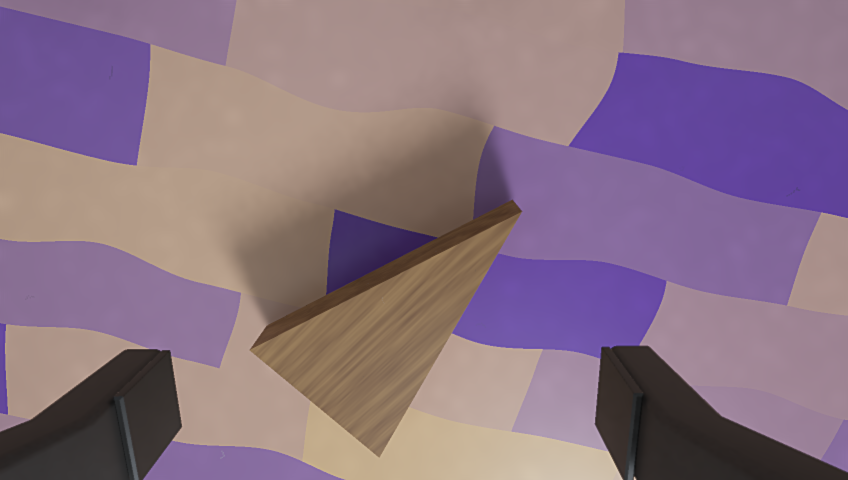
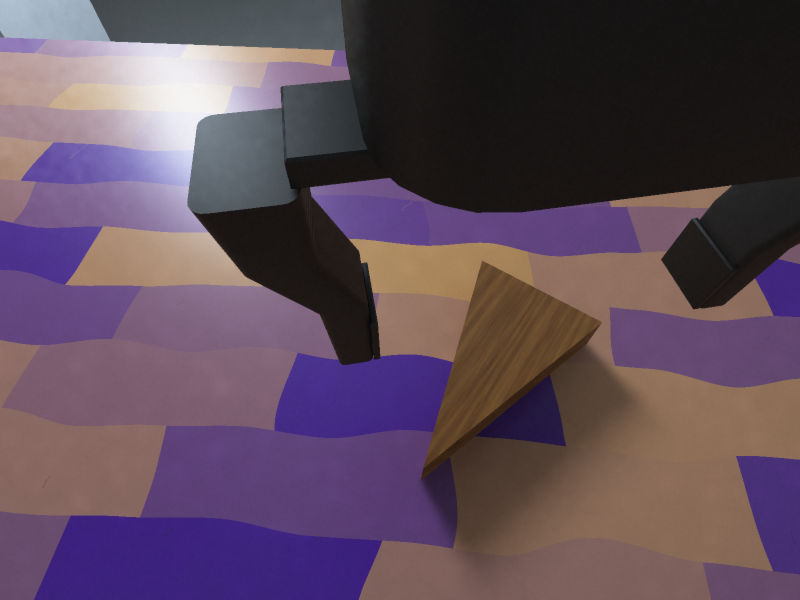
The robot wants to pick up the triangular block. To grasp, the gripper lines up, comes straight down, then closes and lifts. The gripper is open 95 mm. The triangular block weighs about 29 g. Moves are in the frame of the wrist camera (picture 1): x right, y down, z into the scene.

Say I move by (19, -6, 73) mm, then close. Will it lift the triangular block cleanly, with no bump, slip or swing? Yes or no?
No
